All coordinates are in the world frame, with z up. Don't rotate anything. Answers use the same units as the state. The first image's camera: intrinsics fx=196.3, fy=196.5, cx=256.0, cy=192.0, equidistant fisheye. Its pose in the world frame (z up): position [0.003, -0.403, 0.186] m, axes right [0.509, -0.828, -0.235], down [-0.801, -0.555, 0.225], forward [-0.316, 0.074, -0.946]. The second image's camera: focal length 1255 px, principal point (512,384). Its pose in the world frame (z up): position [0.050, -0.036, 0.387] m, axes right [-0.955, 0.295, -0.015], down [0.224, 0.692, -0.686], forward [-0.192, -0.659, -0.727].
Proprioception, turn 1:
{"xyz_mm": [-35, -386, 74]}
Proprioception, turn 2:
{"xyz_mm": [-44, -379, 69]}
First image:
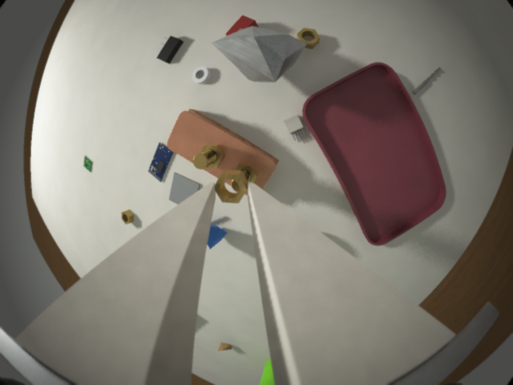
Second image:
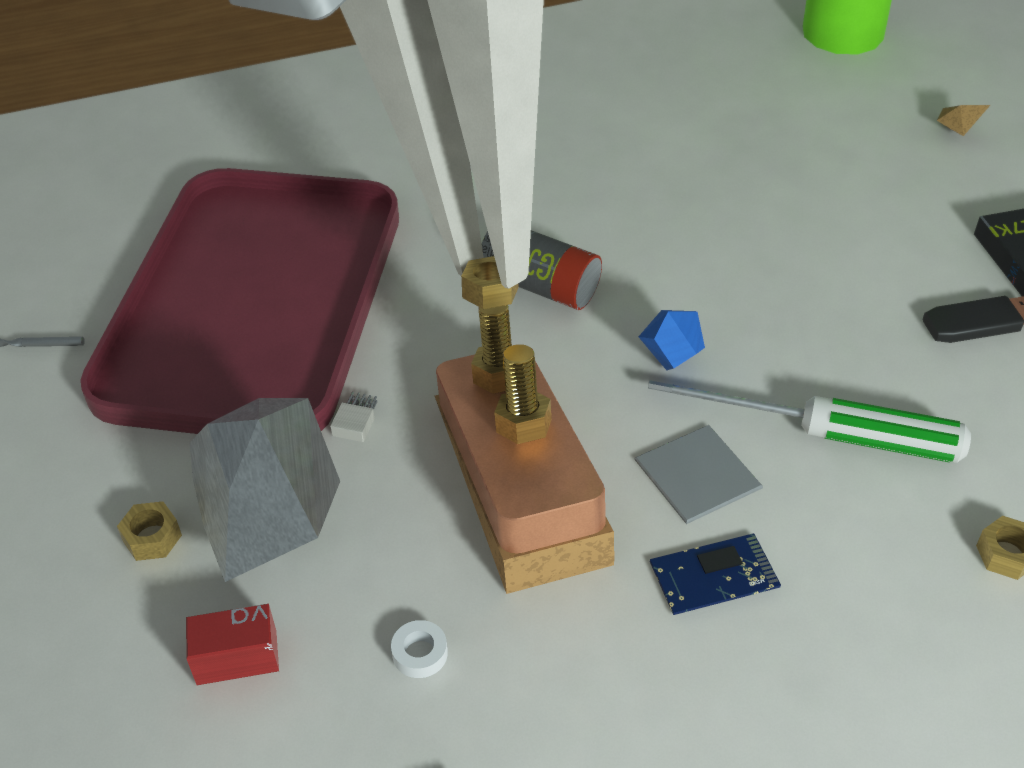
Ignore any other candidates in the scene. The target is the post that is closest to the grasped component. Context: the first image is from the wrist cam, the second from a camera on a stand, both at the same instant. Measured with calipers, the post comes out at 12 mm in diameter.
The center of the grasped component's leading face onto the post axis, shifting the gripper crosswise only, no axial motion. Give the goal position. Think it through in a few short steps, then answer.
Now at [-44, -379, 69]
Move by [-1, -3, -1]
x: -44 - 1 = -45
y: -379 - 3 = -382
z: 69 - 1 = 68
So: [-45, -382, 68]
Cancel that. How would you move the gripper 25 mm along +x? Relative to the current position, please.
[25, 0, 0]
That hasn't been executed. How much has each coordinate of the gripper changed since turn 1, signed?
[-9, 7, -5]
